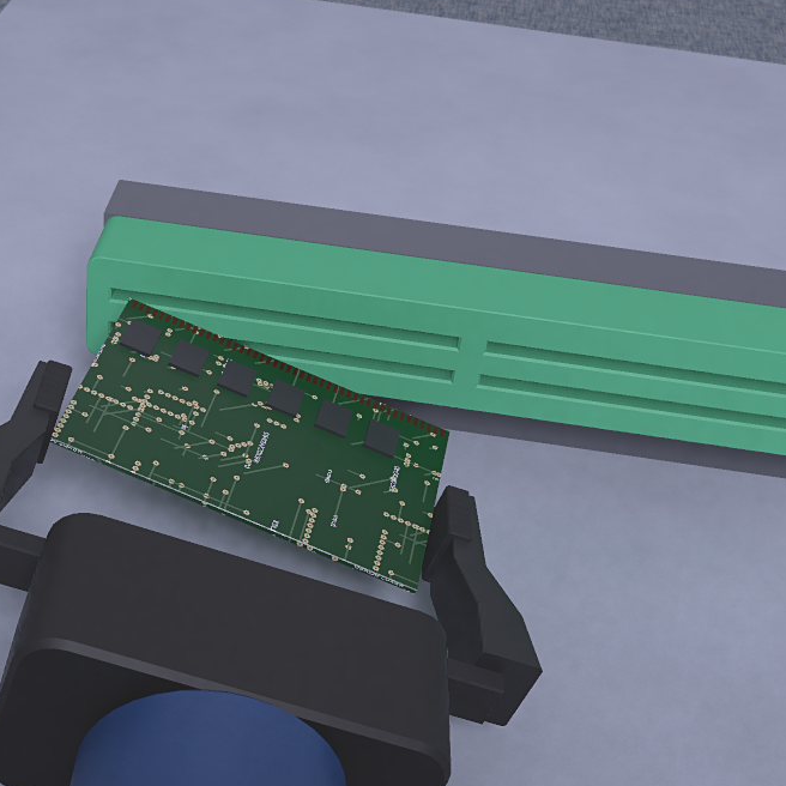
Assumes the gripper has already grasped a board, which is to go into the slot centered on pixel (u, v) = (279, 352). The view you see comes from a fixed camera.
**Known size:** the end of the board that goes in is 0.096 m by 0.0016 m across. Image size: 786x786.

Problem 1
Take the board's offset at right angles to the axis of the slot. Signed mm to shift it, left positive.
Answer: 3.6 mm
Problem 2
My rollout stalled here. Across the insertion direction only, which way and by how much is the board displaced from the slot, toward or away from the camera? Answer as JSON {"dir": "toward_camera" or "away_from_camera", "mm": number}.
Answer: {"dir": "toward_camera", "mm": 2.5}
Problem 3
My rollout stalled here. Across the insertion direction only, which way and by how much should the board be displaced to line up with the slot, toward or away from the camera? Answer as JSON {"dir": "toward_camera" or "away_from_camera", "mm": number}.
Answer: {"dir": "away_from_camera", "mm": 2.5}
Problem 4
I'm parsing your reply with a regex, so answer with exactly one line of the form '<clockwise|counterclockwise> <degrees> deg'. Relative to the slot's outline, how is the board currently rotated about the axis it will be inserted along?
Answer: clockwise 14 deg
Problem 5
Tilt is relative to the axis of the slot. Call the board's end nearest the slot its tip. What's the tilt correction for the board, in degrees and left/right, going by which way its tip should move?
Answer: 5° left
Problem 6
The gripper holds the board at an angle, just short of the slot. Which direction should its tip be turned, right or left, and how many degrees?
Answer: Left, 5 degrees
